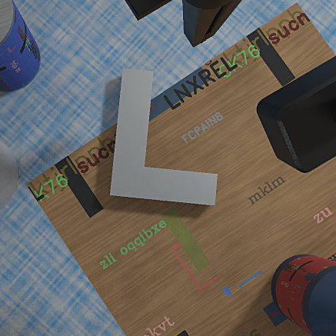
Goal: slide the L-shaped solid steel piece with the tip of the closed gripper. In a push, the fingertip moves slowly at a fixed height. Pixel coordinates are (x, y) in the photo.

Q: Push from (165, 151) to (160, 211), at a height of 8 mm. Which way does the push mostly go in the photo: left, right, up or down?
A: down

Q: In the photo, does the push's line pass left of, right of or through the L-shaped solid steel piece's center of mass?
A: Right of it

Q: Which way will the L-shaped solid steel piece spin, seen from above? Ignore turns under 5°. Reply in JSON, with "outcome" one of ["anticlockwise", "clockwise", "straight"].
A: {"outcome": "clockwise"}
